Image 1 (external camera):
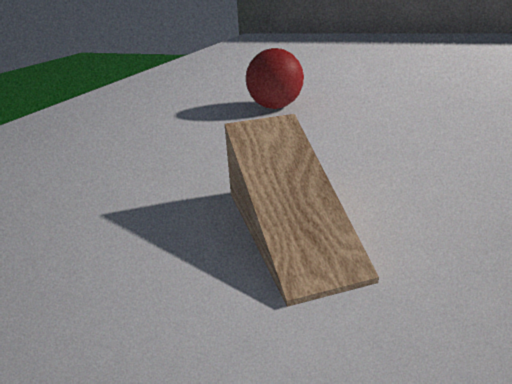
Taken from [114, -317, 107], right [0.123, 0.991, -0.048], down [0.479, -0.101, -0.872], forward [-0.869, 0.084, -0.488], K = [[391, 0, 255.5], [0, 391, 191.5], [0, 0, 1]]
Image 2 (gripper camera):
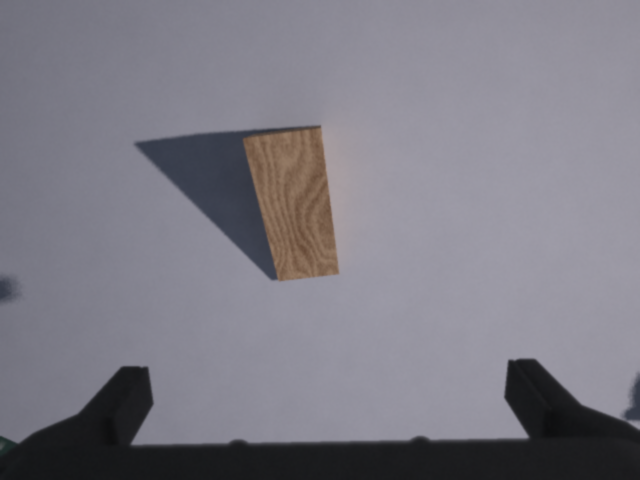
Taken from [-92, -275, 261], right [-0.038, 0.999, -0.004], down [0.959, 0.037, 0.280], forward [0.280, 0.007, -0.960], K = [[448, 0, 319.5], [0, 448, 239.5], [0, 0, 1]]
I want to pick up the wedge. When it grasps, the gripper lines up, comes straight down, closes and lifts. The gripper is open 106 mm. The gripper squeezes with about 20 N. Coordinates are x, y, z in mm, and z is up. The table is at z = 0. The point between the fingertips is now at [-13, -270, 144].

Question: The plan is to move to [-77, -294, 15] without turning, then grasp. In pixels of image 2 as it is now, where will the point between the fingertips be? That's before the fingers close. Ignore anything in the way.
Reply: [285, 135]

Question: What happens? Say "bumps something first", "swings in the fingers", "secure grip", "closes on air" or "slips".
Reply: secure grip

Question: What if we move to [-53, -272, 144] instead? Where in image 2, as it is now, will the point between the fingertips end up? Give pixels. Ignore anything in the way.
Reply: [325, 254]

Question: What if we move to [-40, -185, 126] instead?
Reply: [592, 286]
